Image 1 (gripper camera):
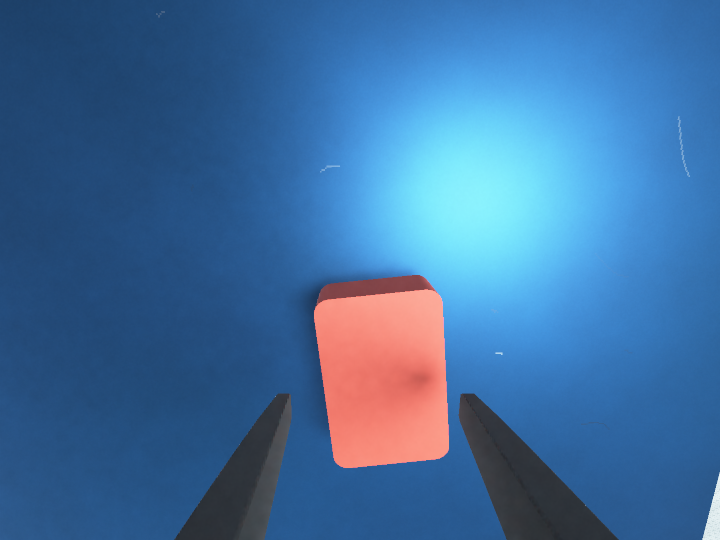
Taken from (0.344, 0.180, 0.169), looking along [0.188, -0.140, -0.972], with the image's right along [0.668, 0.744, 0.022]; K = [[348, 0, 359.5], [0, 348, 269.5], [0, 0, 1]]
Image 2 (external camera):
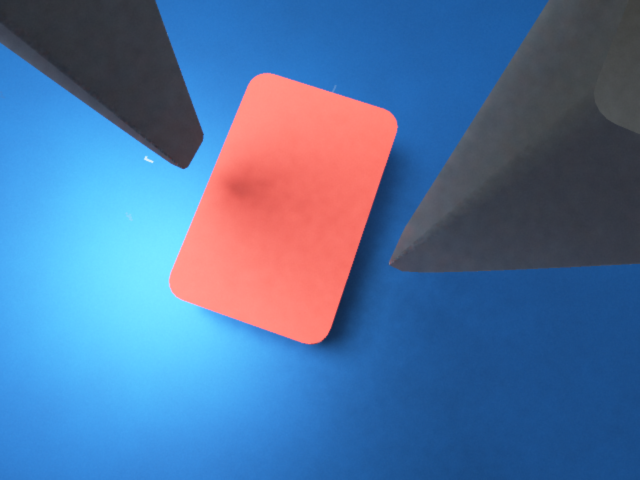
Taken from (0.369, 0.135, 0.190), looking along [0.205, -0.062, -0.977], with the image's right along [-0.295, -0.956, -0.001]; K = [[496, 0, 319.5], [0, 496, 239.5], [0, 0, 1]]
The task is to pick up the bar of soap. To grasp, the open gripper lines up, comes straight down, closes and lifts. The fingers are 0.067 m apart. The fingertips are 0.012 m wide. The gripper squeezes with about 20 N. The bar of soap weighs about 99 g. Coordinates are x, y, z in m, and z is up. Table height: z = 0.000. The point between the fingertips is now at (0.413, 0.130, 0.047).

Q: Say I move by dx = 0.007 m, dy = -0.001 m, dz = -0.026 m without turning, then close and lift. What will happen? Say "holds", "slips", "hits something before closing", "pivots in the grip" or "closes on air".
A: holds

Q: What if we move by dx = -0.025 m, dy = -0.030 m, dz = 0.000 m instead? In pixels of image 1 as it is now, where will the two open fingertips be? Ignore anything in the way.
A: (193, 410) and (363, 409)

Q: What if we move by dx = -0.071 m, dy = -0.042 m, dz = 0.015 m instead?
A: (42, 369) and (245, 369)

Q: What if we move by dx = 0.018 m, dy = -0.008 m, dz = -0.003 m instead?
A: (310, 441) and (470, 440)

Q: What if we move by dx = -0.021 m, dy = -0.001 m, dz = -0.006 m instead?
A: (253, 364) and (420, 364)

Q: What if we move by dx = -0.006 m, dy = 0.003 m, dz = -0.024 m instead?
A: (296, 361) and (441, 361)
